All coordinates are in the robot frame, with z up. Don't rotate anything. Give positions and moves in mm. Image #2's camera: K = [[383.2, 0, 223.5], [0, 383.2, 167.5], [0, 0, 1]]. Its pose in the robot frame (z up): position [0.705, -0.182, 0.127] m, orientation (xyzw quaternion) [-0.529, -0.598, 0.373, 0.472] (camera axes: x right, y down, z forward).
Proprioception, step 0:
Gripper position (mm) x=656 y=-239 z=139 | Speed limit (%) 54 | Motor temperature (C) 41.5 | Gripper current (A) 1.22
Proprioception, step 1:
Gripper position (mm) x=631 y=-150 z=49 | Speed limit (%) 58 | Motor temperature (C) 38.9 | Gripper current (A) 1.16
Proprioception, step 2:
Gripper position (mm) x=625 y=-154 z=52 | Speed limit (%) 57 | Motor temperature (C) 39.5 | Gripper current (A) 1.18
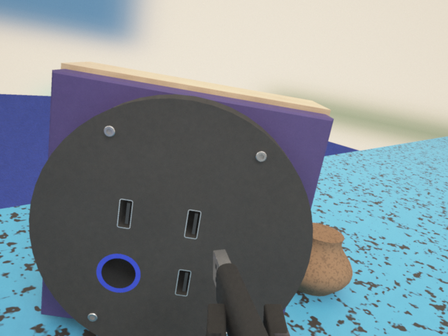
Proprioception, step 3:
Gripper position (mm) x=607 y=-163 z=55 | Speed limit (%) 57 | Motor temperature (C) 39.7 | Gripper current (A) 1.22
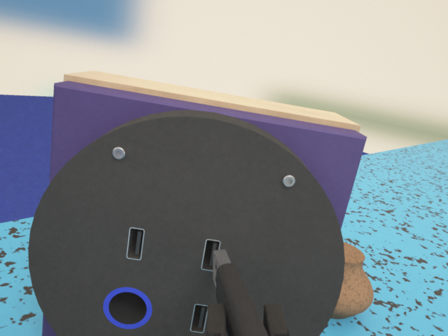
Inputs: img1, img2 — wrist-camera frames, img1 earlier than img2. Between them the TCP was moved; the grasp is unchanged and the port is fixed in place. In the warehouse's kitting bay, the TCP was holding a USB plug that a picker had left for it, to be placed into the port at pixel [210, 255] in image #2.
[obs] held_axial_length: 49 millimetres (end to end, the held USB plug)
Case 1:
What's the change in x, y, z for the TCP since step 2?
x=-18 y=-9 z=3
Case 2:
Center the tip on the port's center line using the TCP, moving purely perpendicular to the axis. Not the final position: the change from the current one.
x=0 y=-3 z=0
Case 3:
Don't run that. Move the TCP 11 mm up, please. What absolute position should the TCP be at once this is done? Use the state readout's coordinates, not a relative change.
x=607 y=-163 z=66
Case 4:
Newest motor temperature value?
39.7 C
